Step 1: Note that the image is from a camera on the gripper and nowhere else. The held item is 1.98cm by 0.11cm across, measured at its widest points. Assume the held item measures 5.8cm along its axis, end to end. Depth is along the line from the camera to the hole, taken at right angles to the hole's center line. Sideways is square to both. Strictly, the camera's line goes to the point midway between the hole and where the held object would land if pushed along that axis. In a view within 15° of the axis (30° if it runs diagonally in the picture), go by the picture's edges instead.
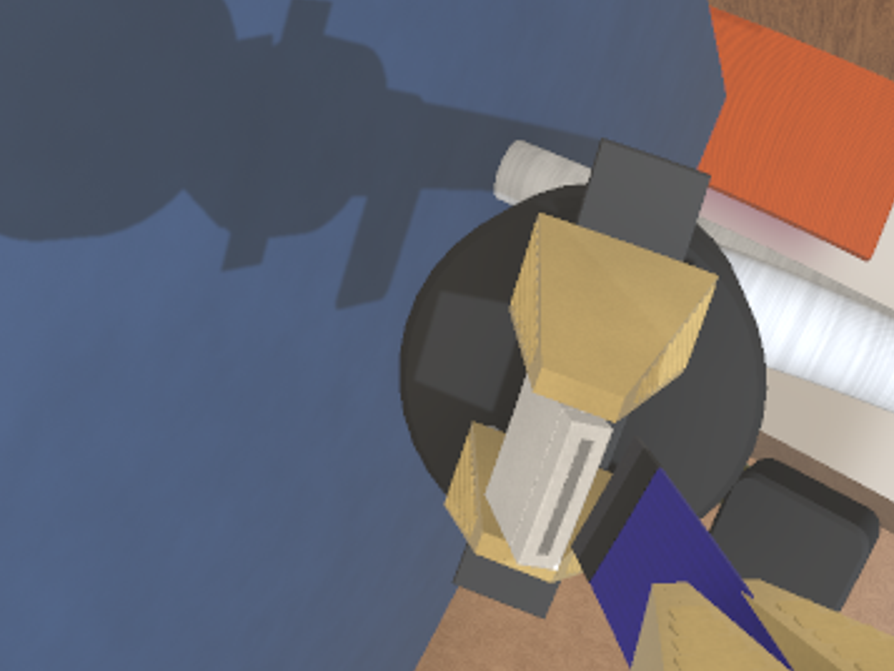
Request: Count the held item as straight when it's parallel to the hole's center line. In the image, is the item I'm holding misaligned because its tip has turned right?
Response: Yes
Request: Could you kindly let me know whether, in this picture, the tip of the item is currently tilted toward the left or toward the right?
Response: The tip is tilted toward the right.
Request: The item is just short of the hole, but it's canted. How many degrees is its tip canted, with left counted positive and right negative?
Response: -2°
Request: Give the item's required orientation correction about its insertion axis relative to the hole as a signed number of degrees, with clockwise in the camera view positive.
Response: -9°
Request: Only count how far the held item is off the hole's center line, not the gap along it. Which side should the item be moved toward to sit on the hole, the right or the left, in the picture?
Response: left
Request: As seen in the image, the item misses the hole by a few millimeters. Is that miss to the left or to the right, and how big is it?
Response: To the right, 5.7 mm
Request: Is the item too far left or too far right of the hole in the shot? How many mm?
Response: Right, 5.7 mm
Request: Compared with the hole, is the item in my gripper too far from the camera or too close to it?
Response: It's too close to the camera.
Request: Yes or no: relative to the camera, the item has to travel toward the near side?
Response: No
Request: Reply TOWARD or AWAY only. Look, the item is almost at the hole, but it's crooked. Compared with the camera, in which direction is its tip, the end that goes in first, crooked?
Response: AWAY
